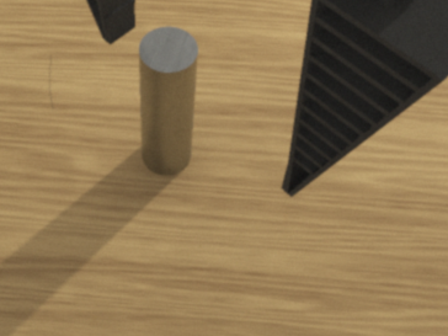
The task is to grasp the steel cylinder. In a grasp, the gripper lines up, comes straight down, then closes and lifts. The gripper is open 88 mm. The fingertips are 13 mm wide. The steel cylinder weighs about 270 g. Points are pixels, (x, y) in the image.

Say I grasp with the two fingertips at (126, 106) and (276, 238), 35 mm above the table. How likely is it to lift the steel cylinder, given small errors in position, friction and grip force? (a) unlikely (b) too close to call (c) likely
b
